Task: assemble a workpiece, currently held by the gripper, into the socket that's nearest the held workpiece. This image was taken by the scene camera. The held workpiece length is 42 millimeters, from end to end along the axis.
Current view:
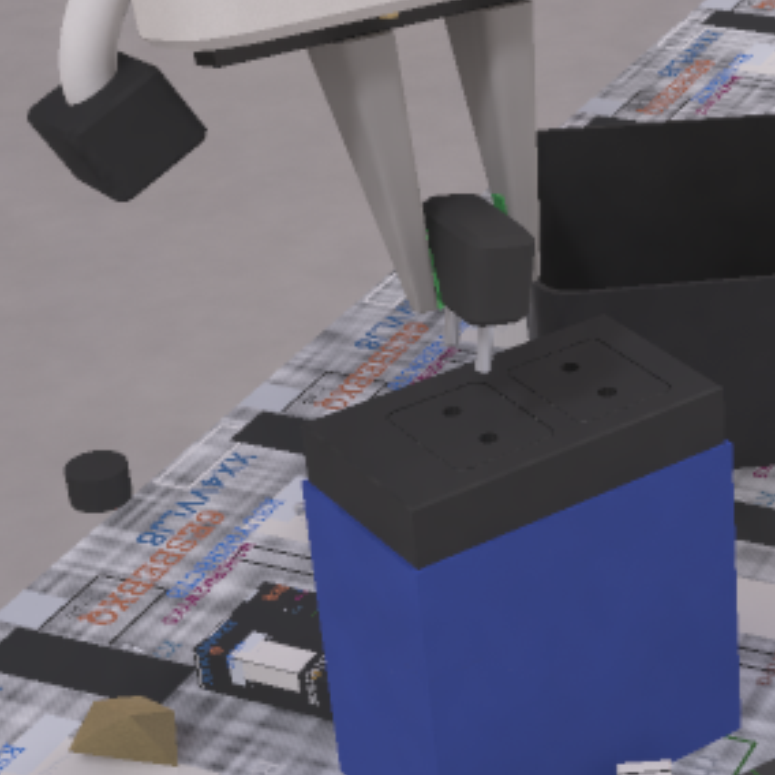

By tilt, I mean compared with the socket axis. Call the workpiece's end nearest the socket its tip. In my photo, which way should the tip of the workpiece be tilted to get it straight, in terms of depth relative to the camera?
Away from the camera

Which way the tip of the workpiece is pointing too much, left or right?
It points too much to the left.

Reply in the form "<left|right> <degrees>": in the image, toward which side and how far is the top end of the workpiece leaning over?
right 8.7
